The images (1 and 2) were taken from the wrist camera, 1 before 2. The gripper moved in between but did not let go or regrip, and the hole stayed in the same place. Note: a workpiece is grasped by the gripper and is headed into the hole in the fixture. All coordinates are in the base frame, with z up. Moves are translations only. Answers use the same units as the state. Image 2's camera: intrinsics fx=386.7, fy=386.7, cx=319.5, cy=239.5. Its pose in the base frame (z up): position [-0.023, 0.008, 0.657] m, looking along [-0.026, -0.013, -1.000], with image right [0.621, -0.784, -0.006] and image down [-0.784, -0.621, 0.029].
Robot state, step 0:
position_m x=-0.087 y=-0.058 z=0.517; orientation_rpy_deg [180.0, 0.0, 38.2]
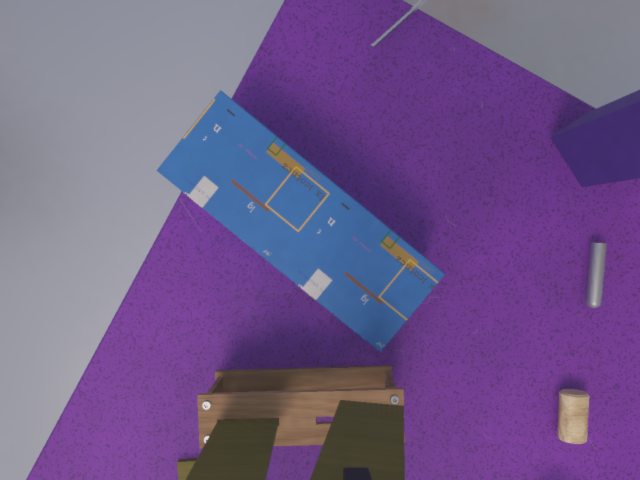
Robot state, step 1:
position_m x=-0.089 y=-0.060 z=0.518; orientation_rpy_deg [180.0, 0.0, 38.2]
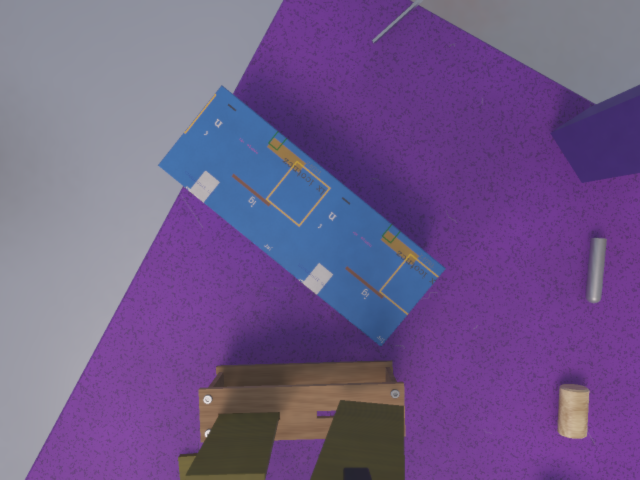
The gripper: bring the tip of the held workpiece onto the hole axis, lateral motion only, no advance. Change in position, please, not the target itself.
x=-0.015 y=0.004 z=0.000
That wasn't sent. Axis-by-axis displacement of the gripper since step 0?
x=-0.002 y=-0.002 z=0.001
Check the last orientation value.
[180.0, 0.0, 38.2]
